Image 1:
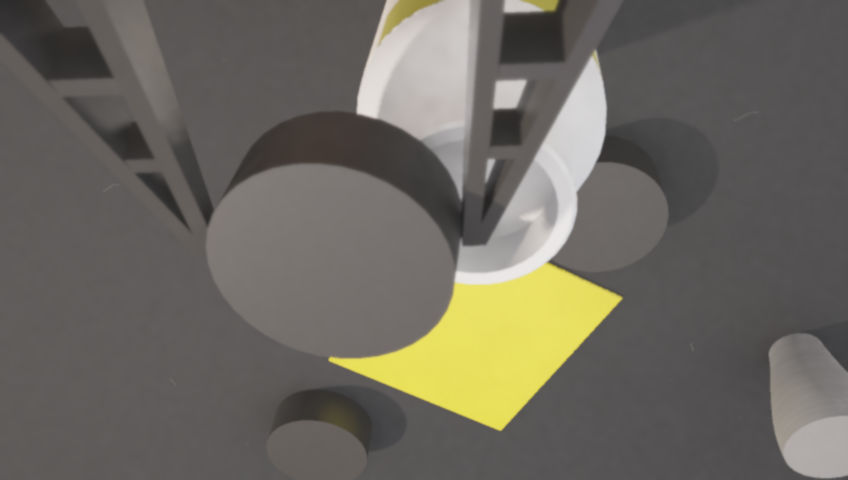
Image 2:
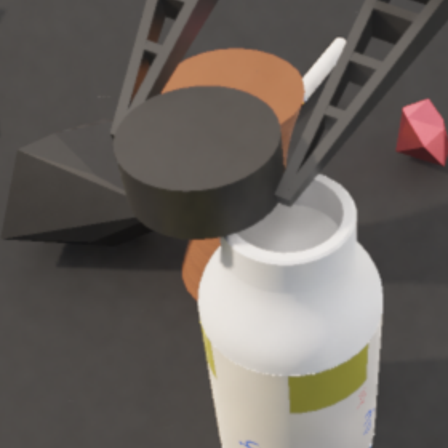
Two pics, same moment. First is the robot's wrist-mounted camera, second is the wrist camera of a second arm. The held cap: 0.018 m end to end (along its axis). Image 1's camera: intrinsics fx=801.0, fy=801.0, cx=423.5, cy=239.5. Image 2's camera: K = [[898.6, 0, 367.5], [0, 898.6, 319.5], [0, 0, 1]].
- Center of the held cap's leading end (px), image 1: (348, 212)
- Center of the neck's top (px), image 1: (475, 210)
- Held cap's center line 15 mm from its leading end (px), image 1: (333, 260)
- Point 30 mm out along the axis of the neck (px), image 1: (470, 313)
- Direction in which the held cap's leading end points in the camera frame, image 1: [0.11, -0.61, 0.78]
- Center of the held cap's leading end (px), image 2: (206, 185)
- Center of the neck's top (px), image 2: (287, 212)
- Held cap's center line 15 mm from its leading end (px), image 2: (199, 143)
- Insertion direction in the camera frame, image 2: [-0.03, 0.64, 0.76]
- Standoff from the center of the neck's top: 1.9 mm
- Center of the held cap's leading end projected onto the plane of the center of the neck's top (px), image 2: (207, 190)
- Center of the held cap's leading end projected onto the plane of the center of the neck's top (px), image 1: (350, 206)
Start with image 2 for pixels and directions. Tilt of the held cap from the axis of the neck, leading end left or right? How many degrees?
Right, 2°
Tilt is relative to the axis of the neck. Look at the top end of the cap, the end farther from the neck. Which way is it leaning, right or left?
Left
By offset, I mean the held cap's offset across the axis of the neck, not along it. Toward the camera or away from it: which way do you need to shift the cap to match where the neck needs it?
Toward
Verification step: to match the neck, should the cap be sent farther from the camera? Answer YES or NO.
NO
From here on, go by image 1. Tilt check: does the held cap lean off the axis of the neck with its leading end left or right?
Right
